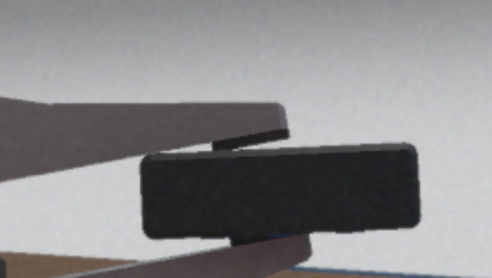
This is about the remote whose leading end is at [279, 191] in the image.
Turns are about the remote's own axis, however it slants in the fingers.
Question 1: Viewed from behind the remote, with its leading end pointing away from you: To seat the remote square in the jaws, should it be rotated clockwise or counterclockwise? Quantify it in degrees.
8 degrees clockwise
